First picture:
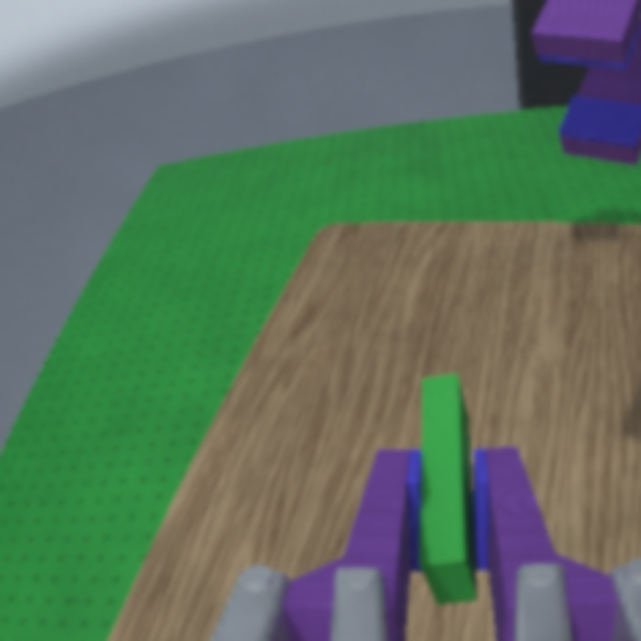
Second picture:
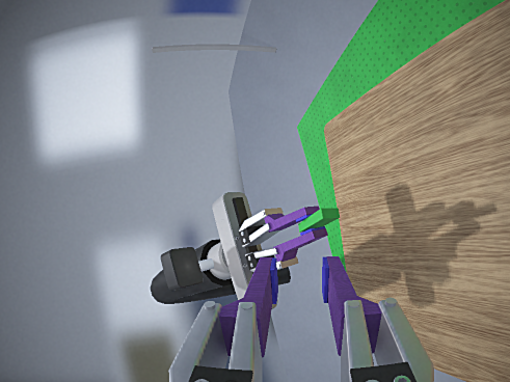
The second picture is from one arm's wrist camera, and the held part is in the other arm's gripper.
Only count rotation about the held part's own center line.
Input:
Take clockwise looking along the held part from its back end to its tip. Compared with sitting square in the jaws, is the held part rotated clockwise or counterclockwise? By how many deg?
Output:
10.2 deg counterclockwise

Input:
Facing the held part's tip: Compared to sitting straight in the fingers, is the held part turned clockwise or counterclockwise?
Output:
clockwise
